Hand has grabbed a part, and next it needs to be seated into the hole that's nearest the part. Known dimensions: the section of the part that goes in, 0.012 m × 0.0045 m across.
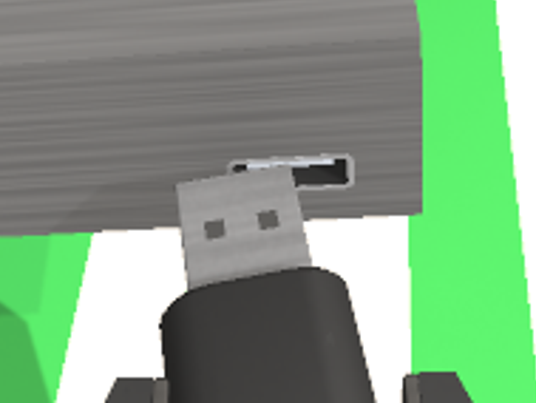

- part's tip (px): [233, 184]
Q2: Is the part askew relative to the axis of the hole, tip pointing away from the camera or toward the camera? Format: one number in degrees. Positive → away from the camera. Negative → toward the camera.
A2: 0
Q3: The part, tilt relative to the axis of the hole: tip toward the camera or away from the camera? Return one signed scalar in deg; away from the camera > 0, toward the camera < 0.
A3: 0
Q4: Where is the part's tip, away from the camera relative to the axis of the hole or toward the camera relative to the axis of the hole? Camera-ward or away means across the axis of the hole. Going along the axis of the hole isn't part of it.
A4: toward
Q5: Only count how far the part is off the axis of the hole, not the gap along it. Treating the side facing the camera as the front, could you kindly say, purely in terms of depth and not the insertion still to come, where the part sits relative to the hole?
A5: In front of it
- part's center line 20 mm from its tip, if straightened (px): [232, 397]
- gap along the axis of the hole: 5 mm
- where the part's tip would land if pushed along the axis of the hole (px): [233, 139]
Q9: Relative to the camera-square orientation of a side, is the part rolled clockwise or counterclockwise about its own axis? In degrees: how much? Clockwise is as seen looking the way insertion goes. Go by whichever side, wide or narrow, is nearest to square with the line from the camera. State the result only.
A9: clockwise, 3°
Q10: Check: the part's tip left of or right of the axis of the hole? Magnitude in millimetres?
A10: left, 6 mm
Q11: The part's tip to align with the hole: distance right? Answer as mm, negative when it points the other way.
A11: 6
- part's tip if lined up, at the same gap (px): [292, 218]
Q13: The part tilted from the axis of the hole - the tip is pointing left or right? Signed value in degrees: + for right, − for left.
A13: -10
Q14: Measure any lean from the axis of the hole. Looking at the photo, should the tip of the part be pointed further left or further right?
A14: It should be pointed further right.
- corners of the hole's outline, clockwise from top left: [232, 164], [346, 157], [348, 183], [236, 190]
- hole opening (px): [290, 174]
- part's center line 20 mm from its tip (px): [269, 393]
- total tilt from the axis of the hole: 10°
